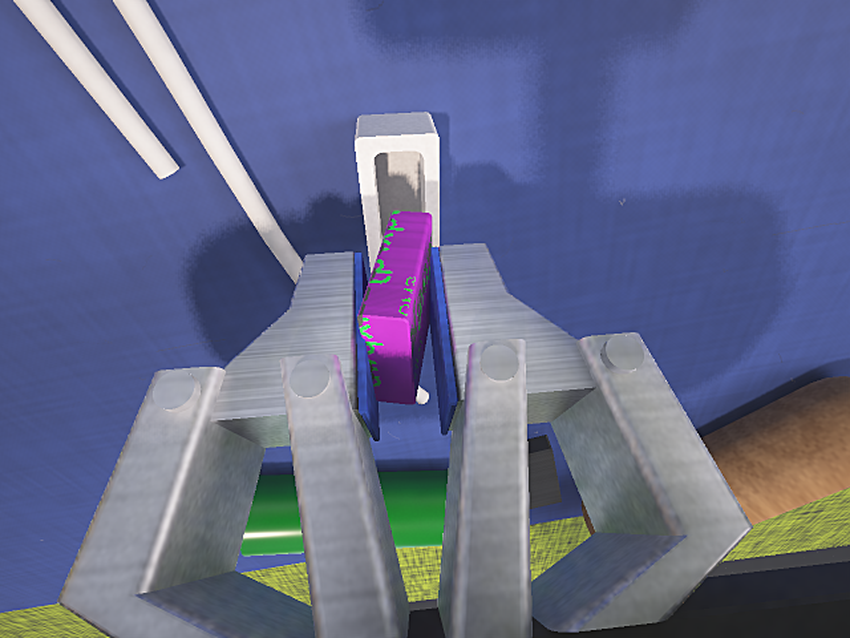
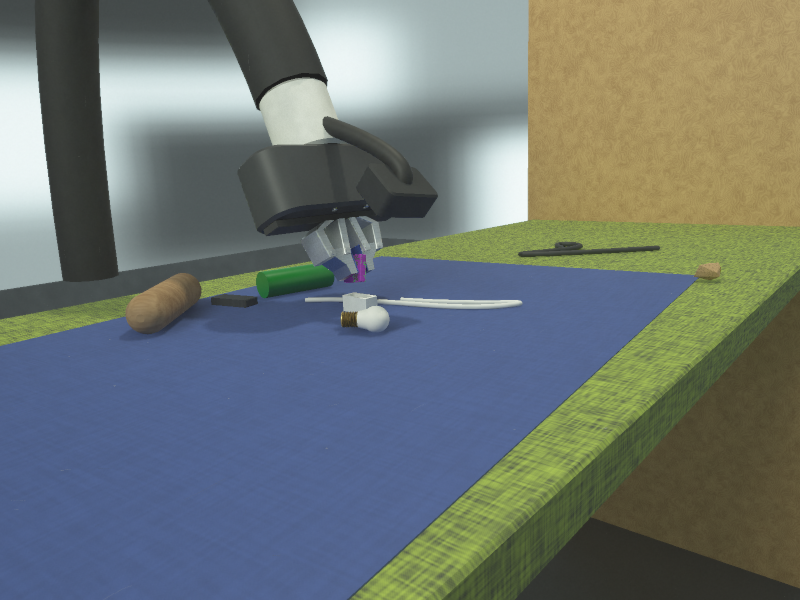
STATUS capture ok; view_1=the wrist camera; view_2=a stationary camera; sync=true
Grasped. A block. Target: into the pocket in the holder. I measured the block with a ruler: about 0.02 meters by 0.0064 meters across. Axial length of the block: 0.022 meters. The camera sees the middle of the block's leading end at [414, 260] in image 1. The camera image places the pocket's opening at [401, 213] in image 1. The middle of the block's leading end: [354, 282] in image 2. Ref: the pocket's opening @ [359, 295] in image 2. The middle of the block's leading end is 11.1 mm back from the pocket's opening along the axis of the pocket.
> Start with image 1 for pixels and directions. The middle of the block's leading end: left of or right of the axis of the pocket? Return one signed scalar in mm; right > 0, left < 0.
1.2

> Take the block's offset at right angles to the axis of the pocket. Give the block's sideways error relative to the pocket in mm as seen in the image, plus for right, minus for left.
+1.2 mm

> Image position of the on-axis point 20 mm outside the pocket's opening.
[408, 273]

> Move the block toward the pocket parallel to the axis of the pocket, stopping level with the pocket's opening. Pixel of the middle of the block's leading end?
[410, 229]

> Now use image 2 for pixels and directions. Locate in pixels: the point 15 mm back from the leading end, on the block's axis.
[355, 264]

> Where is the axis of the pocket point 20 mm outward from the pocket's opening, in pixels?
[358, 271]

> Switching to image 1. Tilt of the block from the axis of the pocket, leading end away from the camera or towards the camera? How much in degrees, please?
7.6° towards

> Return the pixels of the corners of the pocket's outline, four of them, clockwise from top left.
[371, 152], [424, 150], [426, 262], [383, 265]

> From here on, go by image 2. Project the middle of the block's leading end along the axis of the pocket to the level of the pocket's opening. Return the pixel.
[355, 295]

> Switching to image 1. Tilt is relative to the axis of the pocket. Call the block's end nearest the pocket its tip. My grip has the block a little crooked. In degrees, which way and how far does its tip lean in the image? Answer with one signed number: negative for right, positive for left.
-13.7°

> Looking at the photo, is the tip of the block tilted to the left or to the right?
To the right.

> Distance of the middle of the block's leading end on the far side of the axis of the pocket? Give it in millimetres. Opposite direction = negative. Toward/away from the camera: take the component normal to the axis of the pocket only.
3.6

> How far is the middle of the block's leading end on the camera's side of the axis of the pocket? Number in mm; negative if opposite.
-3.6

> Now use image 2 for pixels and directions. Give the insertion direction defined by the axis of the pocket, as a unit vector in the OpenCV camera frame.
[0.04, 0.98, 0.21]

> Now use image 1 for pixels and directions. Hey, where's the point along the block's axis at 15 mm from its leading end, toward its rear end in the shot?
[398, 327]

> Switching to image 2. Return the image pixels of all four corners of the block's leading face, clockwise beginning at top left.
[343, 282], [360, 281], [366, 281], [349, 283]

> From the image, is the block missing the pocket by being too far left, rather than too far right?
Yes

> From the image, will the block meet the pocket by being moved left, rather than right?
No

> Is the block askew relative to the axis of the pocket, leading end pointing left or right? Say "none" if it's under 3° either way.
left
